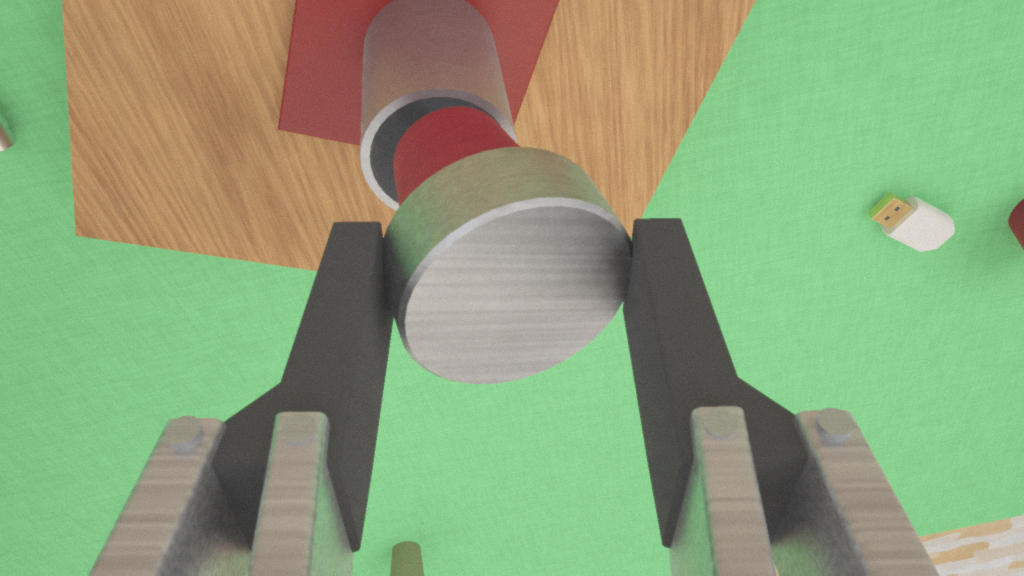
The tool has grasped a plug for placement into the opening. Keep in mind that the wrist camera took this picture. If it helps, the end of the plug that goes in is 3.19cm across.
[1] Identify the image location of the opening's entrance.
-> (440, 159)
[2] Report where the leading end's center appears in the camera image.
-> (450, 158)
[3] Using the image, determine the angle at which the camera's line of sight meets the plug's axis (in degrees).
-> 37
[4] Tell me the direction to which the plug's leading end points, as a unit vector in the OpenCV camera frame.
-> [-0.33, -0.66, 0.67]
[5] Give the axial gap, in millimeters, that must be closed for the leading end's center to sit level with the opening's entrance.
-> 8.9 mm
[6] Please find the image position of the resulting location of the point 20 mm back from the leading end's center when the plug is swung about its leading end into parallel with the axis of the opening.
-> (457, 214)
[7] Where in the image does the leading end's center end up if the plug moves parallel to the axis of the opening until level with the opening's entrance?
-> (447, 135)
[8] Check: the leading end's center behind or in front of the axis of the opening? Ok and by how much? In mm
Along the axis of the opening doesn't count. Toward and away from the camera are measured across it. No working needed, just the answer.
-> 6.0 mm in front
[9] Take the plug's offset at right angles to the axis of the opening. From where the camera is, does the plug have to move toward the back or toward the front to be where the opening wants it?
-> back
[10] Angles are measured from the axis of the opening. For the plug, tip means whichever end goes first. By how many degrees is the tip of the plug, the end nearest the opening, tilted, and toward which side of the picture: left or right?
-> 12° to the left
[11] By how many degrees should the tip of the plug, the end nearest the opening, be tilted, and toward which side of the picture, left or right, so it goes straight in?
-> 12° to the right
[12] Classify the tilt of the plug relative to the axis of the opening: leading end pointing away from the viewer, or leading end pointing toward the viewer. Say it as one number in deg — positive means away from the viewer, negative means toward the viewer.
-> -1
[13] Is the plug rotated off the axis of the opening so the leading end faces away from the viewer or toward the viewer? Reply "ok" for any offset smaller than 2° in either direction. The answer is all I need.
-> ok
